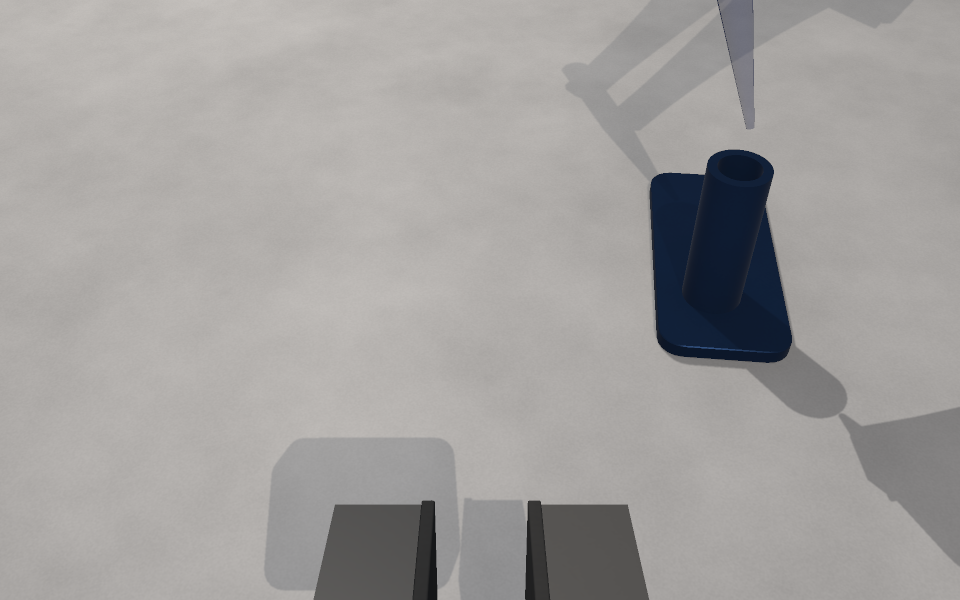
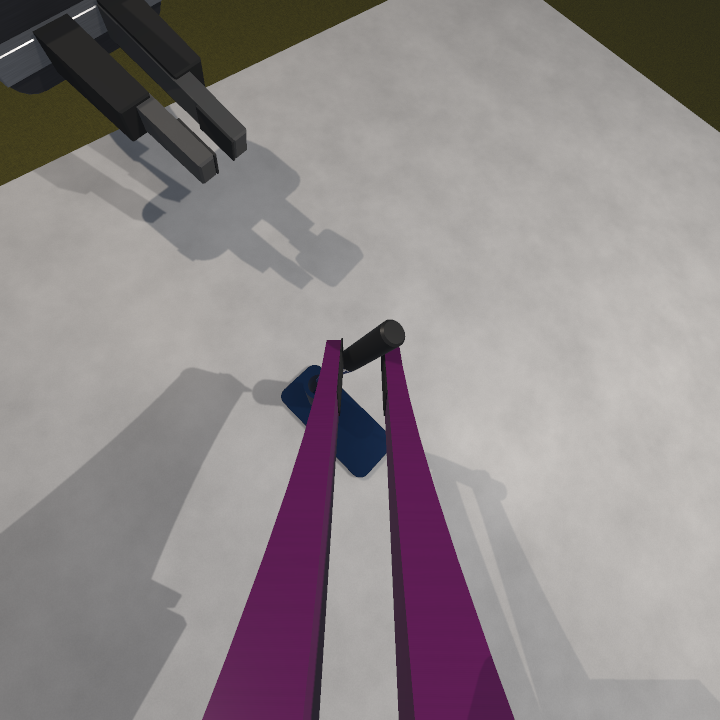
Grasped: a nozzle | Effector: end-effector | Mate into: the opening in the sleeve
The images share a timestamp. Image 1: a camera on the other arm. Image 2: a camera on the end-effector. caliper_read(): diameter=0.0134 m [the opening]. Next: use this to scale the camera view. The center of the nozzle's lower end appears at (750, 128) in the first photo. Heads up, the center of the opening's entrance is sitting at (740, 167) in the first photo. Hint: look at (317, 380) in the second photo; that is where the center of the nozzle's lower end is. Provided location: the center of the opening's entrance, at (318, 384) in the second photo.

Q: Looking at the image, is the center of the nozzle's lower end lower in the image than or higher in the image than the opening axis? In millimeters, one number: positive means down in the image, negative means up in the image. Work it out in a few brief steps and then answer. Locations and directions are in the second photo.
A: Tip at (317, 380), opening at (318, 384)
Gap along the axis ≈ 13.5 mm
Pushed straight in, it lands at (318, 385)
Its miss has a component of 0.5 px down in the image
Scale that way ≈ 1.48 px/mm
Offset = 0.5 / 1.48 = 0.3 mm
Answer: +0.3

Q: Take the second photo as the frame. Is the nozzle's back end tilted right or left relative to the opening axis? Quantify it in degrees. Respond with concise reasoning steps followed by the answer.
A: Tip at (317, 380)
50 mm back along its center line: (351, 359)
If it were straight, that would be at (313, 357)
The difference has a component of 37.8 px right
At about 2.09 px/mm, that's 37.8 / 2.09 = 18.1 mm
Its back end leans asin(18.1 / 50) = 21° that way, so its tip points left
Answer: 21° right

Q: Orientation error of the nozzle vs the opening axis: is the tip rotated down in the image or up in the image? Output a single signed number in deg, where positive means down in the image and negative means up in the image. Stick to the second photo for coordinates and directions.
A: +1
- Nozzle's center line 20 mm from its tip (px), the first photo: (742, 59)
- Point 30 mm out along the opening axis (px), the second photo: (316, 373)
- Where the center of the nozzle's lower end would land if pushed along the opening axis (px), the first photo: (741, 167)

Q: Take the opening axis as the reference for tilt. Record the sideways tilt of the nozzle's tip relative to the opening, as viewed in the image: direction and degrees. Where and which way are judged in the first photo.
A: Right, 18°

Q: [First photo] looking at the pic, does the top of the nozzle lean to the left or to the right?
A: left
